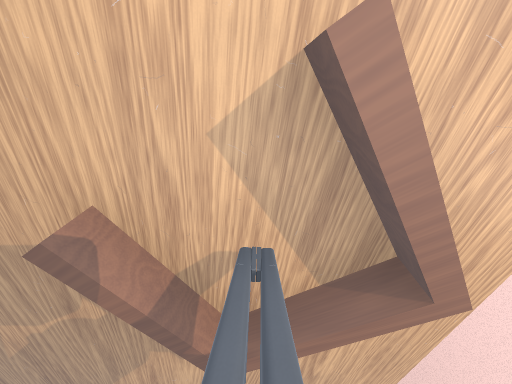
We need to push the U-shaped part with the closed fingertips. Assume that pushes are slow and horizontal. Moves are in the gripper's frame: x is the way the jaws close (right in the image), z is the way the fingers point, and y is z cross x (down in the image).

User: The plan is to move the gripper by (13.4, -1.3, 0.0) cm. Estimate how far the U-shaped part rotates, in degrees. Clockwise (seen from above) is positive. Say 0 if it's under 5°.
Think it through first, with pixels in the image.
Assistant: The push goes from (256, 252) to (509, 242).
In the image, it goes mostly right.
The center of mass is at (278, 281).
The push's line passes above the center of mass.
Pushing right, above the center of mass, turns it clockwise.
Answer: 9
